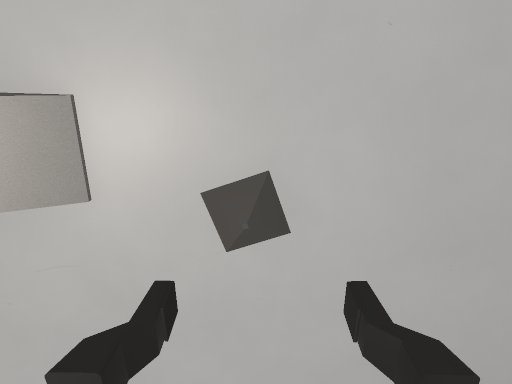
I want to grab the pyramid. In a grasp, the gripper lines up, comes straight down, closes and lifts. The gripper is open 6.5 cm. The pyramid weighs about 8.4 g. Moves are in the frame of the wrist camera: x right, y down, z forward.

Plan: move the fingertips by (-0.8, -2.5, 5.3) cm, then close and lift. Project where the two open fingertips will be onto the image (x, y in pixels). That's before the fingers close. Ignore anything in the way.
(185, 219) and (304, 219)

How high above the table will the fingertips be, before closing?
0.7 cm

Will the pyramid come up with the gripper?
No.

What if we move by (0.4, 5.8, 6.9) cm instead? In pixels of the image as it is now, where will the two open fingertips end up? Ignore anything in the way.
(211, 356) and (320, 356)

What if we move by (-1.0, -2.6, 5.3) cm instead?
(181, 218) and (300, 218)

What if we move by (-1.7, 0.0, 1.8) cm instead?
(148, 283) and (295, 283)

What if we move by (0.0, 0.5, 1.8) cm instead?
(186, 294) and (333, 295)

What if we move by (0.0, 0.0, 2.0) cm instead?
(187, 281) and (332, 282)

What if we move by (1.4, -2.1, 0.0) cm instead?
(211, 242) and (380, 242)

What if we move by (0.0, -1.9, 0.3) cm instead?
(178, 245) and (342, 246)

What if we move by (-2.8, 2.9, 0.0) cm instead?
(103, 370) and (270, 371)
